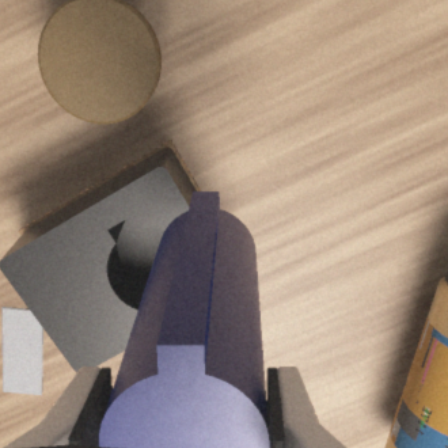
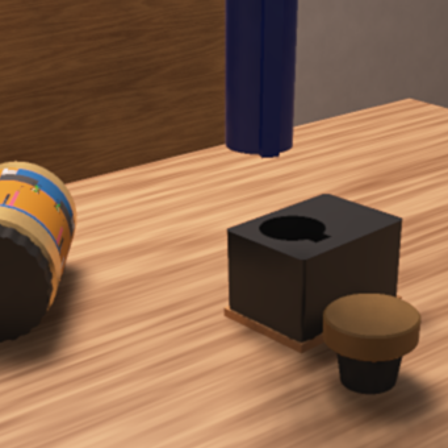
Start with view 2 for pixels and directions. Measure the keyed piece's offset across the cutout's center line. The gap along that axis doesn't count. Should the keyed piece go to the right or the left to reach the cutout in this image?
The right

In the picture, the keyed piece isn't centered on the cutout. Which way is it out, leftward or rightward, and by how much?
Leftward, 15.2 mm

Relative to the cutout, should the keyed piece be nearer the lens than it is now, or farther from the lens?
Farther

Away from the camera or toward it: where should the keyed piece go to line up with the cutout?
Away from it

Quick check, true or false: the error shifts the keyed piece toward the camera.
True

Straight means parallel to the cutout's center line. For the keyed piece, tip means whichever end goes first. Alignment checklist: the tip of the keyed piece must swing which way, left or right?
right
